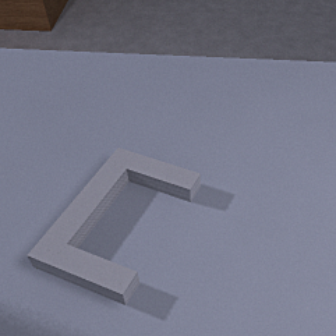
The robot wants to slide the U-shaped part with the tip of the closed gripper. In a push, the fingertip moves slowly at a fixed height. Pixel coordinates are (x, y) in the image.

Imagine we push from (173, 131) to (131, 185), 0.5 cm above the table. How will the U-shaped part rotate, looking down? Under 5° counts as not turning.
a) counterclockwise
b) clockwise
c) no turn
c
